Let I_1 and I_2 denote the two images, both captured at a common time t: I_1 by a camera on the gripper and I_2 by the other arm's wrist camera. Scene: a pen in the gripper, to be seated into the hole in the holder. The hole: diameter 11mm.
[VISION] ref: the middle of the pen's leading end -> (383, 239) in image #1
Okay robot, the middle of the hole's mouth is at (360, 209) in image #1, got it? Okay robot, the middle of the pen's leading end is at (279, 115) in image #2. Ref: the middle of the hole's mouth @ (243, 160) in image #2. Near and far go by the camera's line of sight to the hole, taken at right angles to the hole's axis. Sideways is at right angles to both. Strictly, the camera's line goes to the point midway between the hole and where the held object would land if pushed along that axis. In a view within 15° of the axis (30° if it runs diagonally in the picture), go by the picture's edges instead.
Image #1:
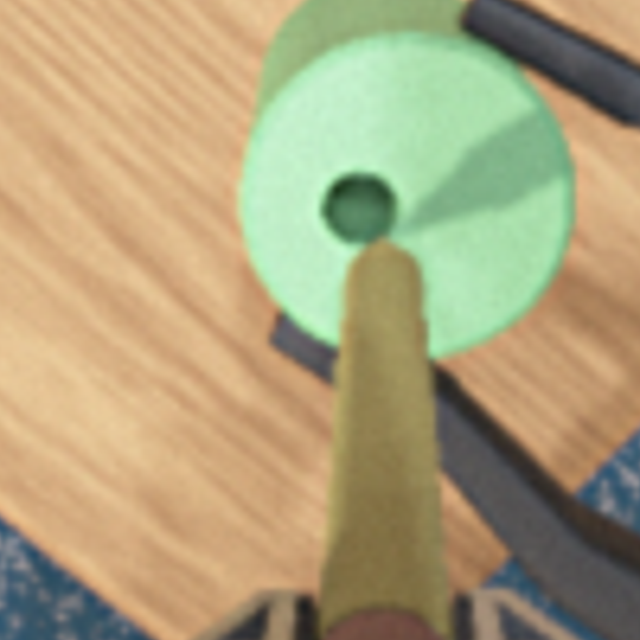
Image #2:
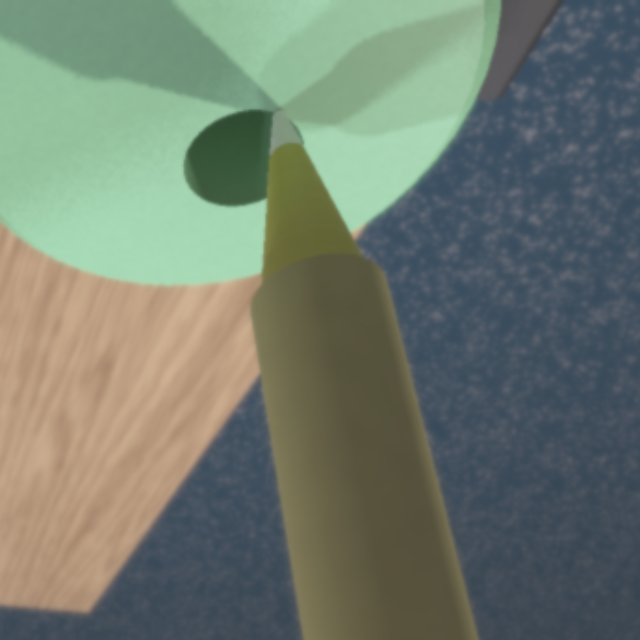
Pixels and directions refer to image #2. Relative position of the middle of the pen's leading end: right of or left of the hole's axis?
Right
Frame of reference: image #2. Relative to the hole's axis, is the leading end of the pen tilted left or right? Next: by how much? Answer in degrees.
Left, 0.5°
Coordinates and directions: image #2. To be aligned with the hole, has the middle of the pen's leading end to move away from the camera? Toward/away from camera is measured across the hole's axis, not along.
Yes
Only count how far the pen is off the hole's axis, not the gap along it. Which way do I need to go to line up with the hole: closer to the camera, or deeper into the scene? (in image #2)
Deeper into the scene.
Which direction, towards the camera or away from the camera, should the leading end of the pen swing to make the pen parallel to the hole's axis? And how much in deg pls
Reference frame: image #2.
Away, 2.3°
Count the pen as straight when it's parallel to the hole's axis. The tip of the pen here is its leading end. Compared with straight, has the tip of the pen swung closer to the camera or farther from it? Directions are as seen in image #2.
closer
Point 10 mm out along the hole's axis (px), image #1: (362, 227)
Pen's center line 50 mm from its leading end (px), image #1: (383, 356)
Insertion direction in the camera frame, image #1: [-0.04, -0.27, 0.96]
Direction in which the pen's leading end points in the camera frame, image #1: [0.00, -0.27, 0.96]
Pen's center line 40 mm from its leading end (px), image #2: (363, 523)
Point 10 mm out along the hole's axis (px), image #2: (255, 239)
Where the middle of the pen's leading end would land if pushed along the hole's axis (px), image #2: (278, 113)
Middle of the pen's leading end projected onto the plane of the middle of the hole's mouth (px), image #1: (383, 239)
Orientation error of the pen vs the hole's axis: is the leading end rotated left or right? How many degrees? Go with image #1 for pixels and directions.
Right, 2.4°
